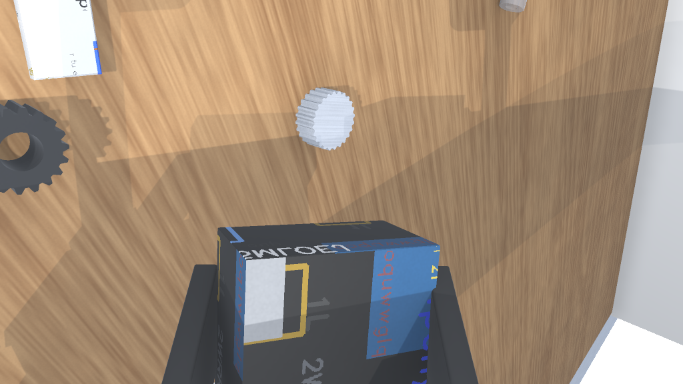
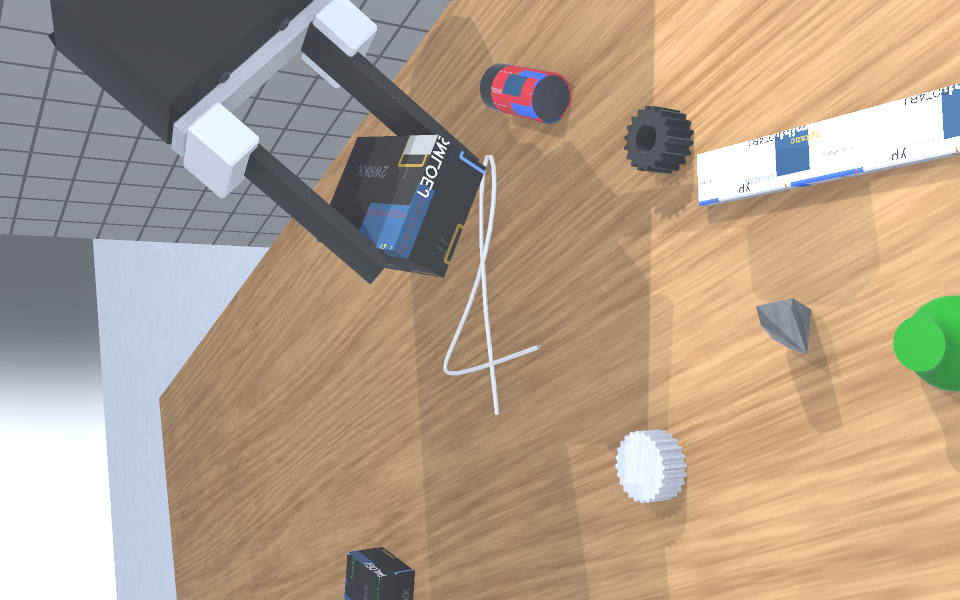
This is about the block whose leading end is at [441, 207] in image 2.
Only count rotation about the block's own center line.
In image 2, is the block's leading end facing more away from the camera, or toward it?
toward

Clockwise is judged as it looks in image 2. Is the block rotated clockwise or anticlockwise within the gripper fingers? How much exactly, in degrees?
anticlockwise, 24°

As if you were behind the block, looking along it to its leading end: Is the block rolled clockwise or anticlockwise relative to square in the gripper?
clockwise

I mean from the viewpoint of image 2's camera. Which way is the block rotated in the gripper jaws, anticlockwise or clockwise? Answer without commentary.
anticlockwise

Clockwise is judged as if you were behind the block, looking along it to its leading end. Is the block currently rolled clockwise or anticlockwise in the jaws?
clockwise
